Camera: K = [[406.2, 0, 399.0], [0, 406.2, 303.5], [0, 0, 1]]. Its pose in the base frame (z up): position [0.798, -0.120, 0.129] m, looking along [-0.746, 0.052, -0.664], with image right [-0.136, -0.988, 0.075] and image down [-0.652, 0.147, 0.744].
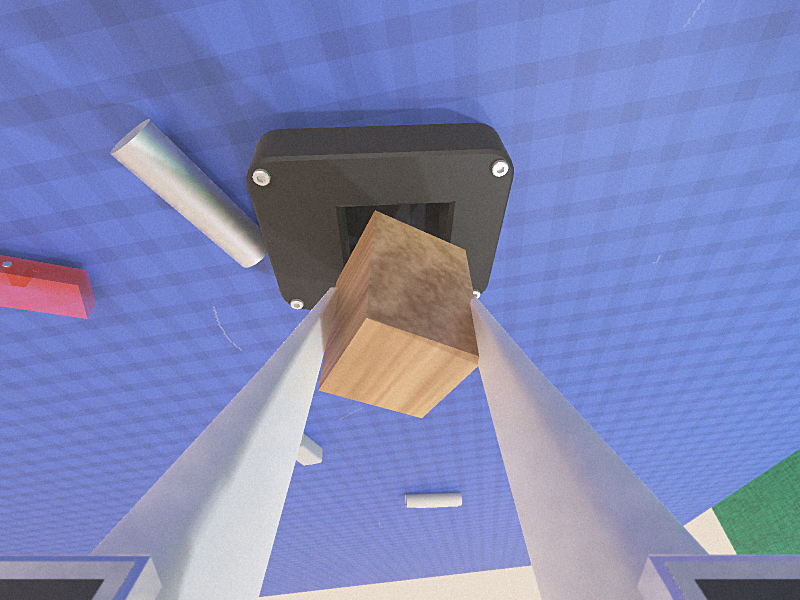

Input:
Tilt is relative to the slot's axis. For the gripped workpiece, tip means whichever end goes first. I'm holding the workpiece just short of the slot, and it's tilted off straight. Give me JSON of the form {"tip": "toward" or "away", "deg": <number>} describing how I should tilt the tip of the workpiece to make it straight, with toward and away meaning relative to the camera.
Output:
{"tip": "toward", "deg": 4}

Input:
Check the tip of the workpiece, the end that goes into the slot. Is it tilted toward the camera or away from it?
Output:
Away from it
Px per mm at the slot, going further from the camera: 2.2

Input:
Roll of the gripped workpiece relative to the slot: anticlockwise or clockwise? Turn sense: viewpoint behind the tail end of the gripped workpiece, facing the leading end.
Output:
Clockwise
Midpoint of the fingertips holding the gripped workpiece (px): [399, 292]

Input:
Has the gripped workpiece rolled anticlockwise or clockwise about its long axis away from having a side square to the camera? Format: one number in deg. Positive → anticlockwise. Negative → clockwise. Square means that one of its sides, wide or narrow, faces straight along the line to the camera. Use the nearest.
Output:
-27

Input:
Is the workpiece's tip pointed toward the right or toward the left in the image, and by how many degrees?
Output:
Toward the right, 4°

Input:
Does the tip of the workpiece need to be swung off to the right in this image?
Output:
No.

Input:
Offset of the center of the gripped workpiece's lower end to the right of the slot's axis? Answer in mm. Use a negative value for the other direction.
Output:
0
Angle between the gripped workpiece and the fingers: 21°

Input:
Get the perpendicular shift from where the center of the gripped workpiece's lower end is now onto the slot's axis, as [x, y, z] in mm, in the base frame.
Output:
[2.6, 0.0, 0.0]
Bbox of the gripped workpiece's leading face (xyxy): [336, 210, 465, 311]
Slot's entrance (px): [396, 249]
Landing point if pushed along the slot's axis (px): [397, 254]
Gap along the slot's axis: 6 mm

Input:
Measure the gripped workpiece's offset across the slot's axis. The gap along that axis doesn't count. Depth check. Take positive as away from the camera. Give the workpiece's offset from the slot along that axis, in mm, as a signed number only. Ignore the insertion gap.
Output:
+3

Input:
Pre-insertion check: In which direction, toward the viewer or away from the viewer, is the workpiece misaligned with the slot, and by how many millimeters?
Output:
Away from the viewer, 3 mm

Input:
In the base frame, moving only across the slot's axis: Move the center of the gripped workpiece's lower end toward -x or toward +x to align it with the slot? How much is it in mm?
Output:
+x, 3 mm

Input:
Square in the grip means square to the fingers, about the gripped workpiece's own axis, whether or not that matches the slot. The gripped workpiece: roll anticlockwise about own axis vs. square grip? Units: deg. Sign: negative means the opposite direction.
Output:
-27
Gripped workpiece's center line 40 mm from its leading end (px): [398, 357]
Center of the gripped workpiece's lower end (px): [398, 266]
